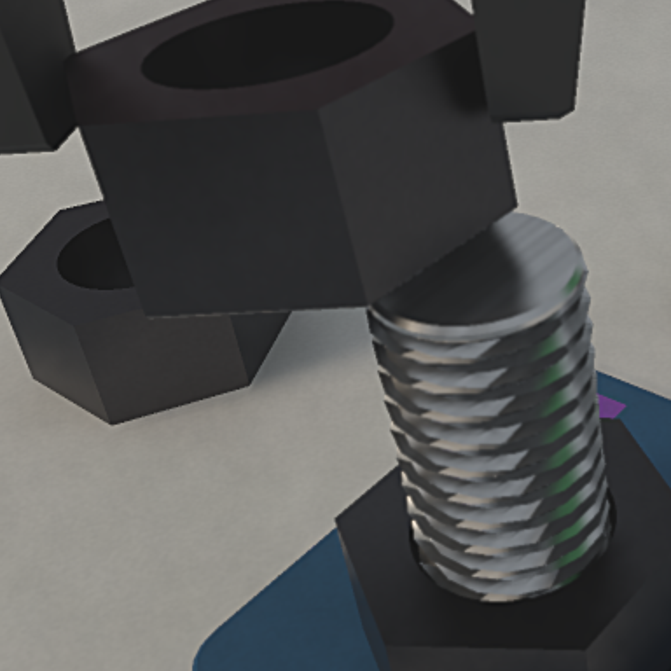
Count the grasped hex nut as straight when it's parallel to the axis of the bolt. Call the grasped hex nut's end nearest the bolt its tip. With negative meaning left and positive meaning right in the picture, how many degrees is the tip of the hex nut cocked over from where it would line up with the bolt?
2°
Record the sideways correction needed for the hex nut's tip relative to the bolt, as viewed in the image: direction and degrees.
Left, 2°
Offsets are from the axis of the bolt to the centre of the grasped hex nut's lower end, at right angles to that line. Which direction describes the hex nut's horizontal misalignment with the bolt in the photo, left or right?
Left
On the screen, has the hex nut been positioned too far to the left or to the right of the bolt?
It has been positioned too far to the left.
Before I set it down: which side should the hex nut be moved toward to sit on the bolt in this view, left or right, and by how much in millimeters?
Right, 12.6 millimeters
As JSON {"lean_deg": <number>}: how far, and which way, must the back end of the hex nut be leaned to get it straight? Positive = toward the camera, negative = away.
{"lean_deg": 5}
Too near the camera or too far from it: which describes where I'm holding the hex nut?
Too far from it.
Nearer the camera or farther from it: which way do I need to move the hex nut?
Nearer the camera.
